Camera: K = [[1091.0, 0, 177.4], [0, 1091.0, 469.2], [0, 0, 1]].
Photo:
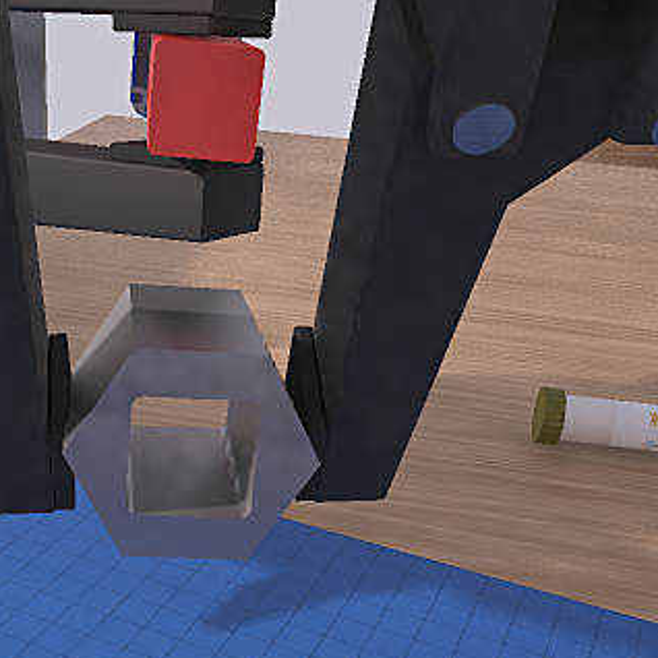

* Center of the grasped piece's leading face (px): [178, 377]
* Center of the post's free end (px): [205, 102]
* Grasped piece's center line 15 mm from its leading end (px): [186, 422]
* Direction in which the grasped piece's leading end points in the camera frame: [-0.06, -0.41, 0.91]
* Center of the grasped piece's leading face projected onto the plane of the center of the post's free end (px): [177, 365]
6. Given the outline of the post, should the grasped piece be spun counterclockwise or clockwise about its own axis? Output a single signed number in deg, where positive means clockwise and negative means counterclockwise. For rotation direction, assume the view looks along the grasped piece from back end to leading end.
+1
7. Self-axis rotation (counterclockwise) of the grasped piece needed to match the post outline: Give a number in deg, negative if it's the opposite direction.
-1
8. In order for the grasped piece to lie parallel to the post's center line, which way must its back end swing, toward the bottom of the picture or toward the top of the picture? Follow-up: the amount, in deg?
1° up
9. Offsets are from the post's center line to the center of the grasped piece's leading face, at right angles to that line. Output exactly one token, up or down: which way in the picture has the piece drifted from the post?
down
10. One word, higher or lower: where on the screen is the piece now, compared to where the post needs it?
lower
